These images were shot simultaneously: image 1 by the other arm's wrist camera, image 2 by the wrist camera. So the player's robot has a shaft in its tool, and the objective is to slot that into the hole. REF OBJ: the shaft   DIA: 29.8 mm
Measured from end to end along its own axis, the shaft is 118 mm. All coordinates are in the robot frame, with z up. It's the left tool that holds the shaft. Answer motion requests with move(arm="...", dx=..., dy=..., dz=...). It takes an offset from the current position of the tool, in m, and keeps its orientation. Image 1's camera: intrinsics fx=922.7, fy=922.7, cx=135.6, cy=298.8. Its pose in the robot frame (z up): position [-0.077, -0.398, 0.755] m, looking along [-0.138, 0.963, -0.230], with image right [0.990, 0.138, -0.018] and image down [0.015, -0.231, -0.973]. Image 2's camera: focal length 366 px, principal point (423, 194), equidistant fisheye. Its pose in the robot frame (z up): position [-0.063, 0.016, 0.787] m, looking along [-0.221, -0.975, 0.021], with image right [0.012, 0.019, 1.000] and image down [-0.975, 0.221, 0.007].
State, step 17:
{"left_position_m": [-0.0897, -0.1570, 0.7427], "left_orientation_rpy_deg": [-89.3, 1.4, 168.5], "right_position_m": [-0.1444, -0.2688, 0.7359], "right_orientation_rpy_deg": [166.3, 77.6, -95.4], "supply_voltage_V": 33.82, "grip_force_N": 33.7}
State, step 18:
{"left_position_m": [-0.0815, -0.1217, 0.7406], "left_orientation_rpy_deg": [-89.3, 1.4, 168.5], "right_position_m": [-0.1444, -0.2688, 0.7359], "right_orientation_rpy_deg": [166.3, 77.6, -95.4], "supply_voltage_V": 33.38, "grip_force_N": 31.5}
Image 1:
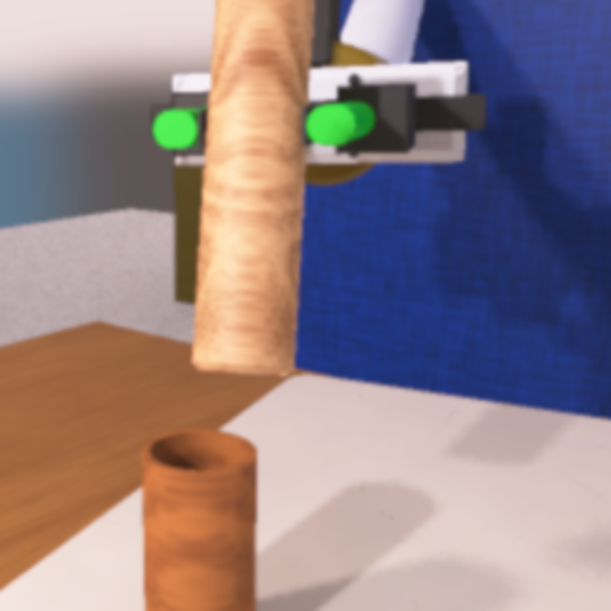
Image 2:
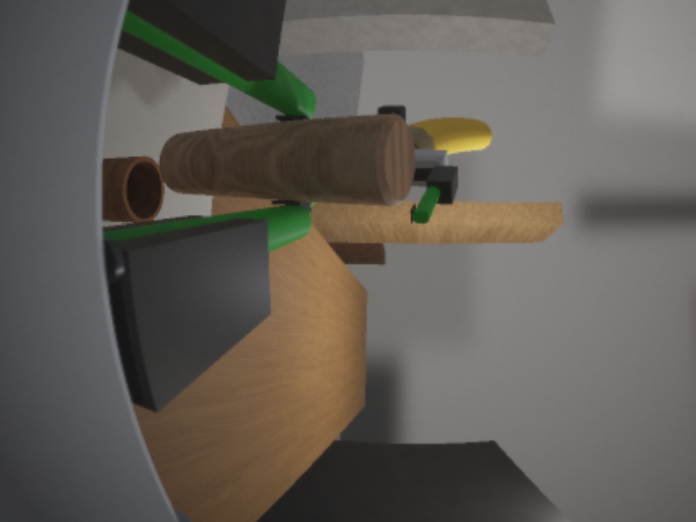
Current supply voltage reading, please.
33.38 V
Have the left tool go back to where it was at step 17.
move(arm="left", dx=-0.0082, dy=-0.0353, dz=0.0021)
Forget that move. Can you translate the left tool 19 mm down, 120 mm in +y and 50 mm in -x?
move(arm="left", dx=-0.0500, dy=0.1200, dz=-0.0190)
